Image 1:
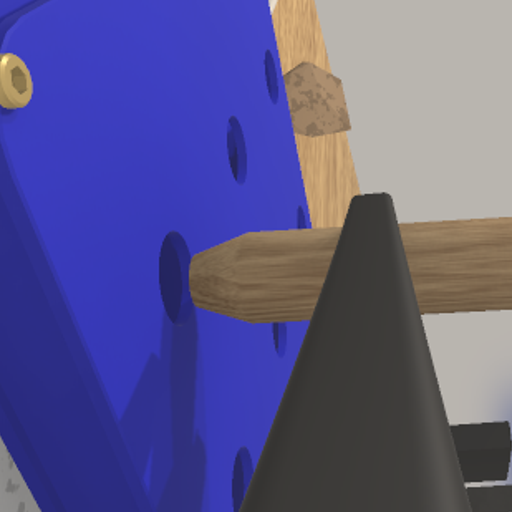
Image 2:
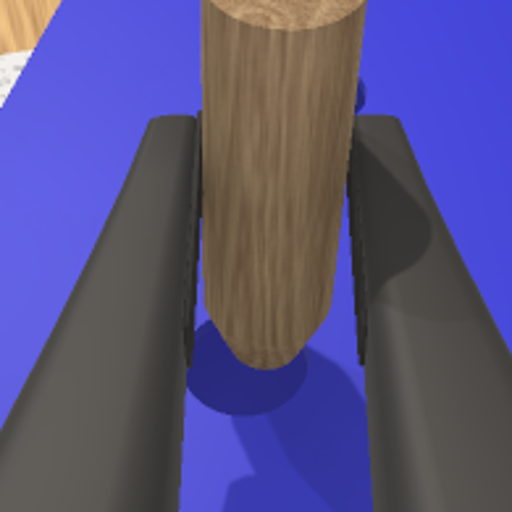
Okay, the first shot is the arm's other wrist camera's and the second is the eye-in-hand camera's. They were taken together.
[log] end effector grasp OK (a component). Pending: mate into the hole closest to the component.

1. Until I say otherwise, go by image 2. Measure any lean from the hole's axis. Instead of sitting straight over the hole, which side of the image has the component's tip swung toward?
Left

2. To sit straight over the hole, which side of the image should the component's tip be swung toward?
Right

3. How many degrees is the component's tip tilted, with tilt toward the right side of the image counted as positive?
-2.4°

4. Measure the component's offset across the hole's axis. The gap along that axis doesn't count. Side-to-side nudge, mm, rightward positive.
-3.1 mm

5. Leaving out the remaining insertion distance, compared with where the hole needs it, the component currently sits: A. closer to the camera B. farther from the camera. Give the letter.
B

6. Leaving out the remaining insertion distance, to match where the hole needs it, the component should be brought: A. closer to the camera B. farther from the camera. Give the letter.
A

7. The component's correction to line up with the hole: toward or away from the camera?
Toward
